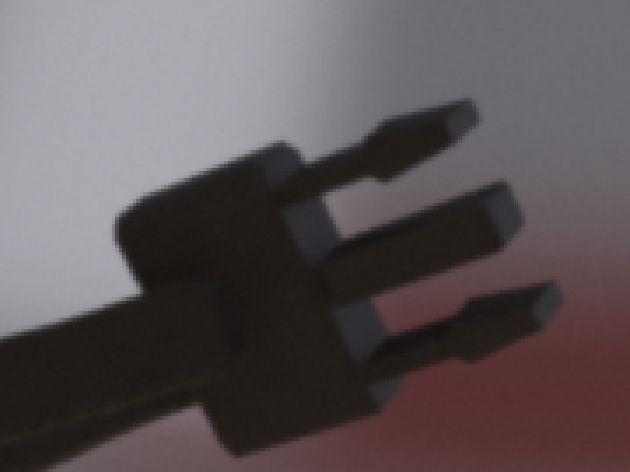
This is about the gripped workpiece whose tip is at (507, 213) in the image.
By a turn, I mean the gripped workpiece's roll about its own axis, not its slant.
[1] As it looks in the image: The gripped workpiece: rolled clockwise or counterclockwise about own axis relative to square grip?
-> counterclockwise
